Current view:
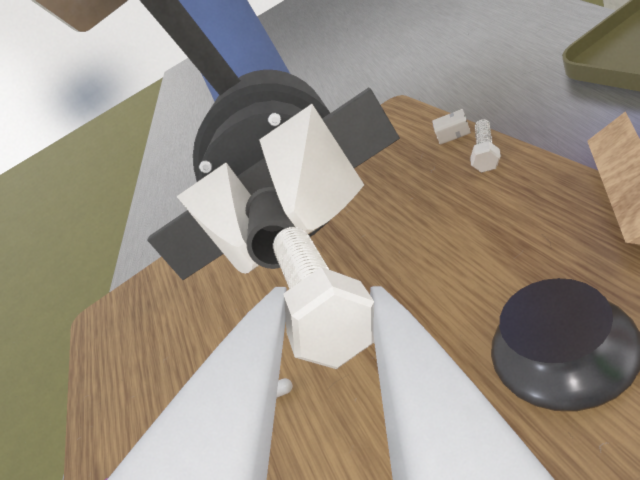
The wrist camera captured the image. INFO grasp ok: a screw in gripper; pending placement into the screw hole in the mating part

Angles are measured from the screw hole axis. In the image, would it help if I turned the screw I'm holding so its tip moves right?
Yes

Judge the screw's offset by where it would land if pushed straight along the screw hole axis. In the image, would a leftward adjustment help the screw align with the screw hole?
Yes

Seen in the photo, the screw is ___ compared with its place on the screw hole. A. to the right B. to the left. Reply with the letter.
A

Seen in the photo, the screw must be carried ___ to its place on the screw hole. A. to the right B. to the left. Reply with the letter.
B
